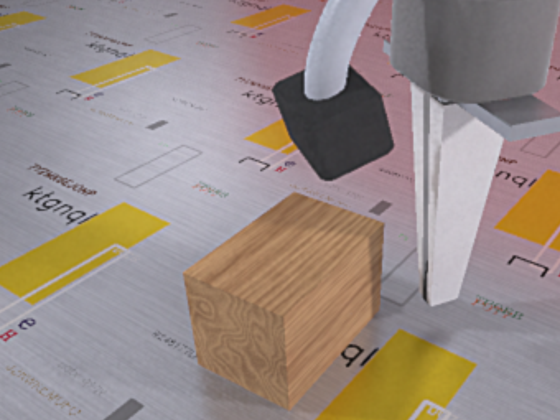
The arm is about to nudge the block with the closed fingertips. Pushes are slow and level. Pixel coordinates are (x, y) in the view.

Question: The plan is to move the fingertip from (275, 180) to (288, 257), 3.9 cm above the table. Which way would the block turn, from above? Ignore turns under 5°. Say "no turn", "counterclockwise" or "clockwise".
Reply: clockwise
